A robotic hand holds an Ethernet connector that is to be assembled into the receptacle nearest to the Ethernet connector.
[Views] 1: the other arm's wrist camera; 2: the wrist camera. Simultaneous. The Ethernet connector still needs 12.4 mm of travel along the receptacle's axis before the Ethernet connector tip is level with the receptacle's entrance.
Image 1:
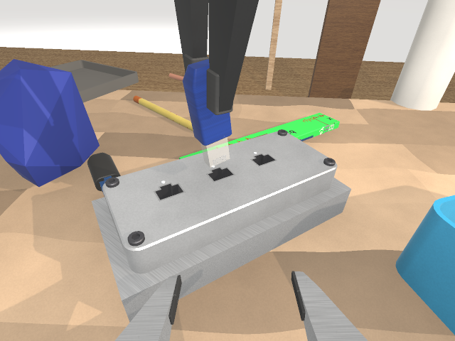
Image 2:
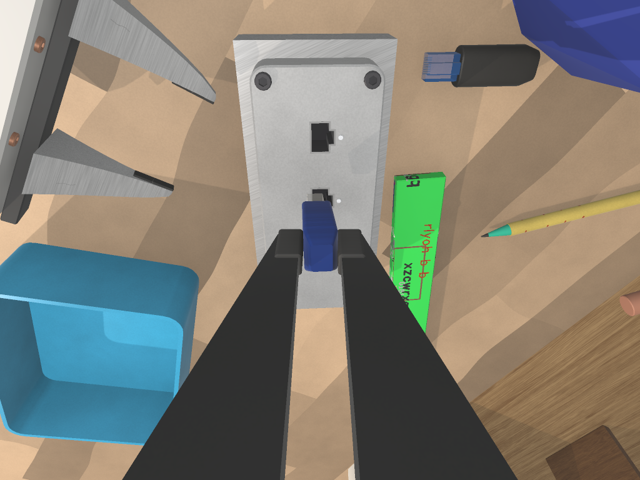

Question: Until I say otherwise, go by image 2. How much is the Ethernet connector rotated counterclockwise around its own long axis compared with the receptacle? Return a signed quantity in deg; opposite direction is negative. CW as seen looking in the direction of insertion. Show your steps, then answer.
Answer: Across its tip, its midline runs from (304, 206) to (324, 205)
Matched to the receptacle, that would run from (304, 206) to (324, 205)
So it's rolled about 0°
Answer: 0
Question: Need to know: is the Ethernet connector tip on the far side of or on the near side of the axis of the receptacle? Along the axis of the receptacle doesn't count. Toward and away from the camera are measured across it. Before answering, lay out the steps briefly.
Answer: Image 2: tip at (314, 206), receptacle at (320, 201)
Image 1: tip at (217, 160), receptacle at (220, 174)
Let g be the gap along the axis, d the offset away from image 2's camera, and s the offset to the right in image 2
s ≈ -2.6 mm
In image 2 it looks 1.9 mm out along the axis: 0.47 g + 0.88 d + 0.01 s = 1.9
In image 1 it looks 7.2 mm out along the axis: 0.8 g + 0.35 d + 0.48 s = 7.2
Solving: g = 12.5 mm, d = -4.5 mm
Answer: Near side
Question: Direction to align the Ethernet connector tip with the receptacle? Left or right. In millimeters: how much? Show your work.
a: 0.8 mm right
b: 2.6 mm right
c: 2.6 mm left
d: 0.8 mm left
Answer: Tip at (314, 206), receptacle at (320, 201)
Gap along the axis ≈ 12.4 mm
Pushed straight in, it lands at (313, 193)
Its miss has a component of 5.6 px left
Scale that way ≈ 2.16 px/mm
Offset = 5.6 / 2.16 = 2.6 mm
Answer: b
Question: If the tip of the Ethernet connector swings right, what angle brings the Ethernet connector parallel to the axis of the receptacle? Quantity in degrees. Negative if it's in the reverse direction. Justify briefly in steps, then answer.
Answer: Tip at (314, 206)
30 mm back along its center line: (318, 234)
If it were straight, that would be at (318, 245)
The difference has a component of 1.5 px right
At about 2.72 px/mm, that's 1.5 / 2.72 = 0.6 mm
Its rear end leans asin(0.6 / 30) = 1° that way, so its tip points left
Answer: 1
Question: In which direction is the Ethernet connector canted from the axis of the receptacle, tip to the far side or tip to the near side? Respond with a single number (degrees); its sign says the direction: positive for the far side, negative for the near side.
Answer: 9
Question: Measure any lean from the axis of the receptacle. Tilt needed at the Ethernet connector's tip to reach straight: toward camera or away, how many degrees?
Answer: Toward, 9°
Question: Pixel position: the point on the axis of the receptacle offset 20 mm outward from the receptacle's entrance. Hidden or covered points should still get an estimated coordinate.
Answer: (322, 223)
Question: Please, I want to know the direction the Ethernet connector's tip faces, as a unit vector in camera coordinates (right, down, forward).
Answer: [-0.06, -0.42, 0.91]
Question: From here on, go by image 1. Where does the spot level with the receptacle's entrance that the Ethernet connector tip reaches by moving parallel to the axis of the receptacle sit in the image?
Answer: (216, 179)
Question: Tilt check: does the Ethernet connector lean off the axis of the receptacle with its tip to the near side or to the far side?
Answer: Far side
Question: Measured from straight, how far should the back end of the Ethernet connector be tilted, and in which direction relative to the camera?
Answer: 4°, away from the camera
